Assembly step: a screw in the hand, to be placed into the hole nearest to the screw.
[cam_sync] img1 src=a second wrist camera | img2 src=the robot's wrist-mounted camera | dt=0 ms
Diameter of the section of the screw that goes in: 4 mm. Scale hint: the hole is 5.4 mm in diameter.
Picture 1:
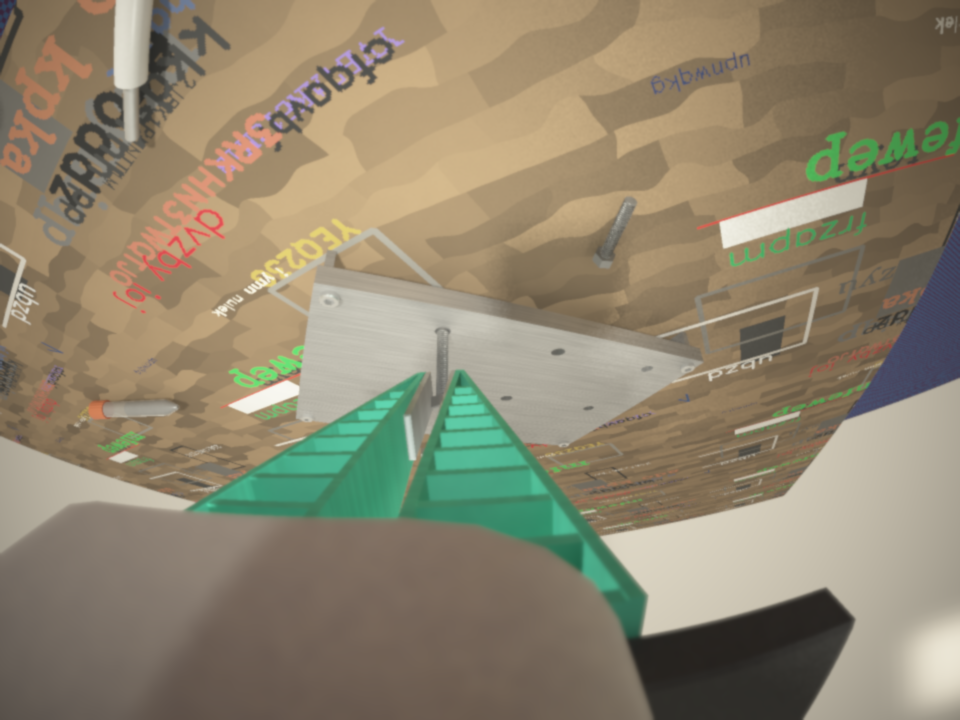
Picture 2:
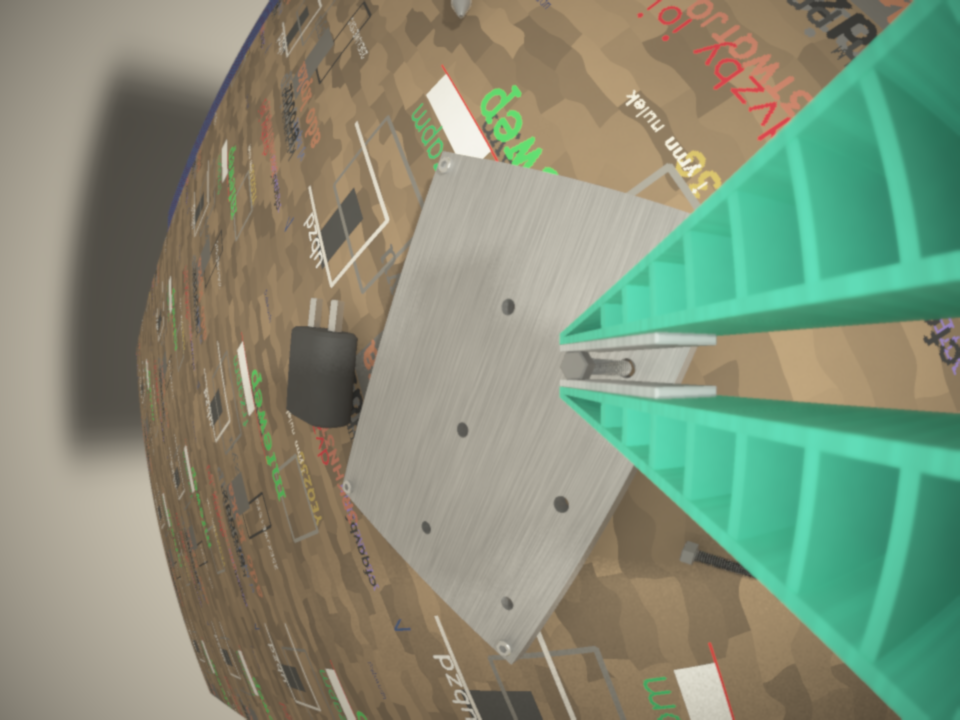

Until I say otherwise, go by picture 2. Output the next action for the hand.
It's lined up and straight, so push it straight in.
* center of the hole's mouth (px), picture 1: (442, 331)
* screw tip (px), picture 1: (442, 332)
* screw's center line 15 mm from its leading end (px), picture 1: (442, 373)
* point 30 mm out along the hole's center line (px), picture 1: (443, 415)
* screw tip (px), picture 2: (625, 368)
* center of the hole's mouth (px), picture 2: (626, 368)
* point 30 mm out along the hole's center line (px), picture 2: (571, 369)
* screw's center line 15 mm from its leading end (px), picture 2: (599, 366)
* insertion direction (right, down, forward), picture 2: [0.65, 0.00, 0.76]
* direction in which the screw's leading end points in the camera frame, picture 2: [0.67, 0.03, 0.74]
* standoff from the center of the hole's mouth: 0.2 mm
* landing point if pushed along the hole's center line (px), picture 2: (625, 368)
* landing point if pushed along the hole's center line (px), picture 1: (442, 331)
